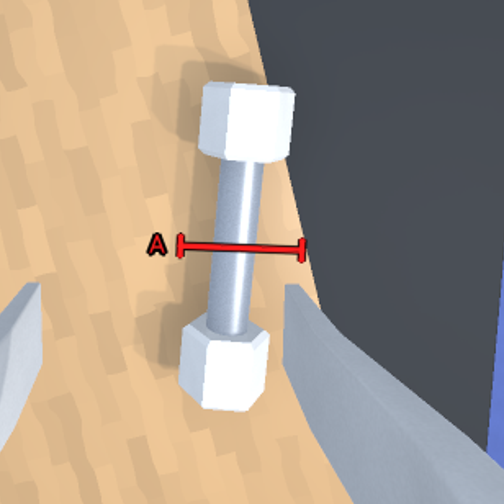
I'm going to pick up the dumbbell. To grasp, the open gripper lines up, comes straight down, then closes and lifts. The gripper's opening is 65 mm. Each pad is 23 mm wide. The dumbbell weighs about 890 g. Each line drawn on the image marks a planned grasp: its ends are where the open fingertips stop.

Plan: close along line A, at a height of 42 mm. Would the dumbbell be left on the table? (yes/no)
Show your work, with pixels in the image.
Open fingertips: [180, 245] and [301, 250]
Way in: clear.
Between the pads: nothing. They close 8 mm short of it.
Answer: yes
